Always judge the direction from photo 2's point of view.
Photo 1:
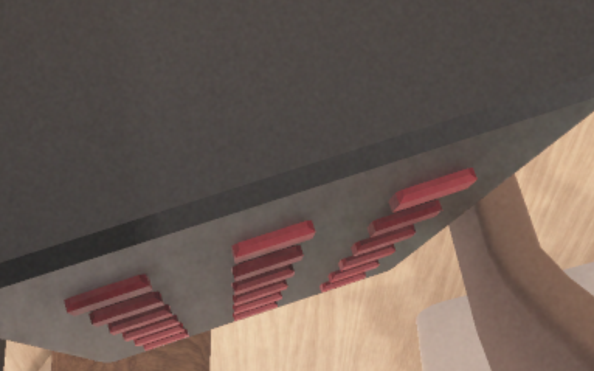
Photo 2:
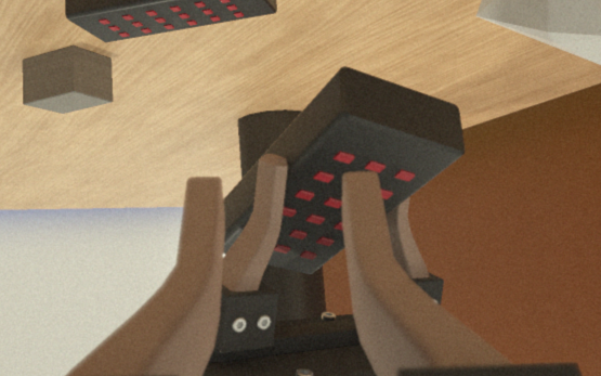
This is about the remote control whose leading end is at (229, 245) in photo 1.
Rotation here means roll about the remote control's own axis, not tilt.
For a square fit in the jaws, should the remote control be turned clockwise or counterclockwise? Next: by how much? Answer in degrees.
counterclockwise, 16°
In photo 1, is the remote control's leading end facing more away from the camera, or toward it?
away
